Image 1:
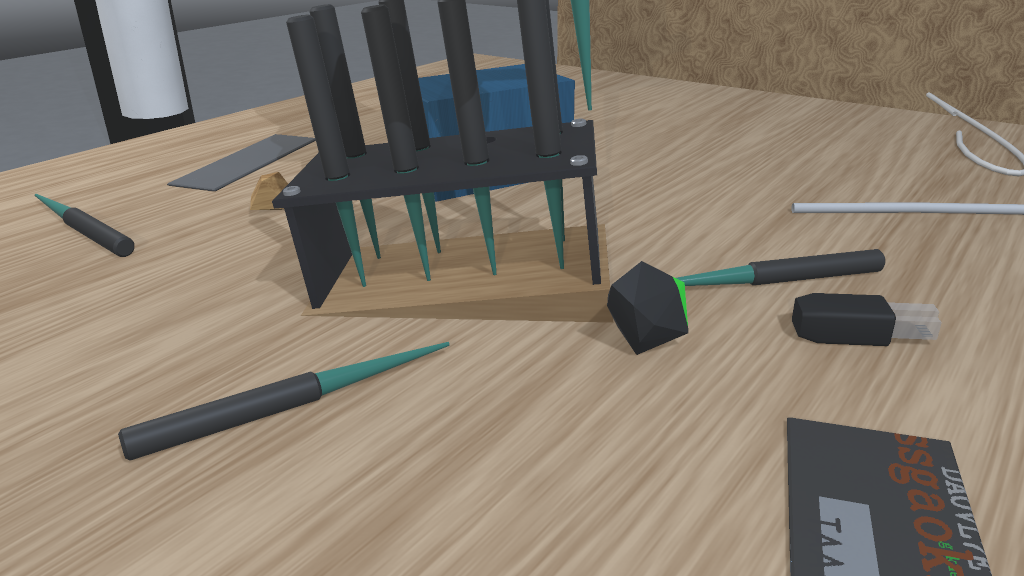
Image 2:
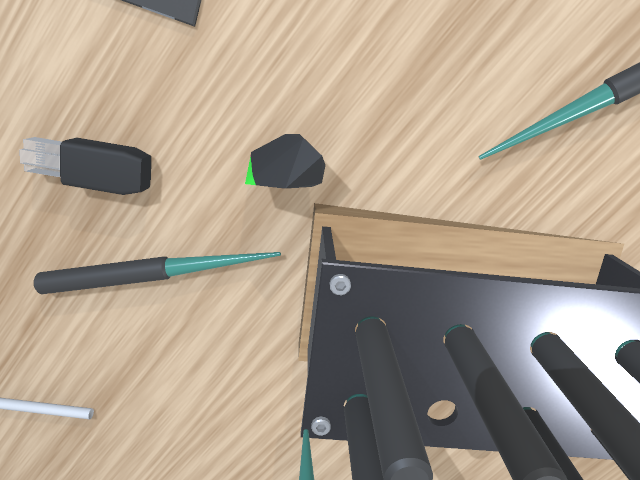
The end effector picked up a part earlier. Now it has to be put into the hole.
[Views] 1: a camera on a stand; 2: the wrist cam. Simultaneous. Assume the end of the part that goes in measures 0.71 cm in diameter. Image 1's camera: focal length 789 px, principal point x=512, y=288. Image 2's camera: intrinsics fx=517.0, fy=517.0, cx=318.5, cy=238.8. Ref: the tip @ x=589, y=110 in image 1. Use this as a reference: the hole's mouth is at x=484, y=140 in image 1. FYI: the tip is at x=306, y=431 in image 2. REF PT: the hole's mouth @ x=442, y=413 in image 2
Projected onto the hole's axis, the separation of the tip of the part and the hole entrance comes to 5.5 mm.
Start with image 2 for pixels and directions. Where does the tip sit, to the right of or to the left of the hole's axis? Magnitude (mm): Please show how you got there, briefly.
Tip at x=306, y=431, hole at x=442, y=413
Gap along the axis ≈ 5.5 mm
Pushed straight in, it lands at x=305, y=418
Its miss has a component of 135.3 px to the left
Scale that way ≈ 3.38 px/mm
Offset = 135.3 / 3.38 = 40.0 mm
So: 40.0 mm left

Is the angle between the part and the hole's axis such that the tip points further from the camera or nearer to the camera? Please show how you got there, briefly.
If it were straight, the part would be seen about 39° from end-on
It's seen about 37° from end-on
Its back end leans 39 - 37 = 2° nearer to the camera, so its tip points further from the camera
So: Further

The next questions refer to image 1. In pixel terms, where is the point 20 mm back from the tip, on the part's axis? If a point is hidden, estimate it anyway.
x=585, y=56

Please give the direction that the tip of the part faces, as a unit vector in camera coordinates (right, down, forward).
[0.13, 0.87, 0.48]

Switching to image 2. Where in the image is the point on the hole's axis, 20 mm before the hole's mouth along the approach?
x=462, y=462

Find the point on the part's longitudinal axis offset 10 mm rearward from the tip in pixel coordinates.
x=306, y=455

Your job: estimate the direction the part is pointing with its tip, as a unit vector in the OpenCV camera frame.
[-0.03, -0.29, 0.96]

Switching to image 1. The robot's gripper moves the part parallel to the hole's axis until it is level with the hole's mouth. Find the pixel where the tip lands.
x=591, y=124
